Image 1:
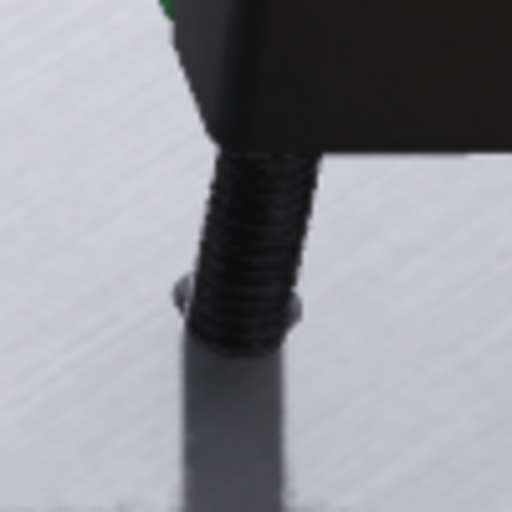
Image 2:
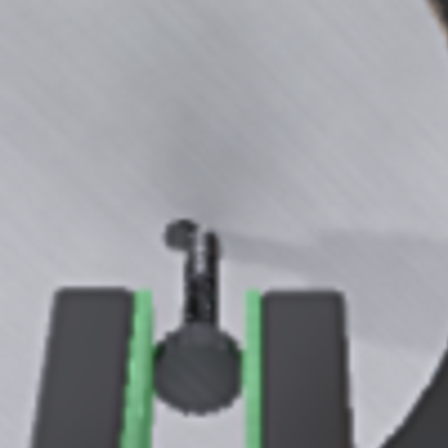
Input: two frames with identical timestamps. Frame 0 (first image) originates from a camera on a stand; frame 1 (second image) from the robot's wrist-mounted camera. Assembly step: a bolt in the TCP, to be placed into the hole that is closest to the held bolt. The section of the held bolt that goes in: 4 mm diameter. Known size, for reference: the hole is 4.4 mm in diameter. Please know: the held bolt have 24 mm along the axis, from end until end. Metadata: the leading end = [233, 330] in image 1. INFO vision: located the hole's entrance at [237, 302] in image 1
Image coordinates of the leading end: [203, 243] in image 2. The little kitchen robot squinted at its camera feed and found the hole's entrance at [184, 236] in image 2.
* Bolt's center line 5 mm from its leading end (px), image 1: [255, 221]
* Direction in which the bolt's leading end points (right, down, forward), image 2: [-0.01, -0.52, 0.86]
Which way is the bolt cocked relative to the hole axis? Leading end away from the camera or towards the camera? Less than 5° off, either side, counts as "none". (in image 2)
none
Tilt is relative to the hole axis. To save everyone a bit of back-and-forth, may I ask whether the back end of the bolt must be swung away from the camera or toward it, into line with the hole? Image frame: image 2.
Away
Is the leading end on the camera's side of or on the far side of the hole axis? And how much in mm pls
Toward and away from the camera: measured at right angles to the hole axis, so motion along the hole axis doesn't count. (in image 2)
Far side, 0.6 mm
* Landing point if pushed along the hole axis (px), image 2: [203, 241]
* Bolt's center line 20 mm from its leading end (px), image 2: [198, 355]
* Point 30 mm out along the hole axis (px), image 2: [172, 423]
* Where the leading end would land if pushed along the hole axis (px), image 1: [232, 335]
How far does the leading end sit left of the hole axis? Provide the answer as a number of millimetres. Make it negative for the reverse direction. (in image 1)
0.0
